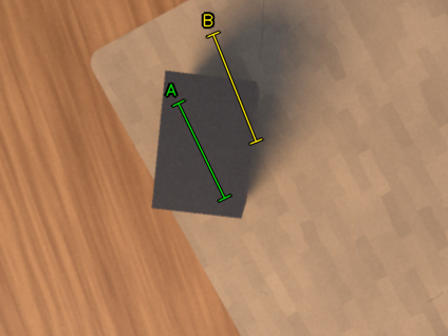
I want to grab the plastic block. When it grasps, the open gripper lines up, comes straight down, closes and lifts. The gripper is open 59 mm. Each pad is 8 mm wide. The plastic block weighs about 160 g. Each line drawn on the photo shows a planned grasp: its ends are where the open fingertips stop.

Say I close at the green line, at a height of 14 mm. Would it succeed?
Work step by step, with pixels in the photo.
Open fingertips: (178, 103) and (224, 198)
Way in: a finger hits the plastic block at (170, 92).
Answer: No.
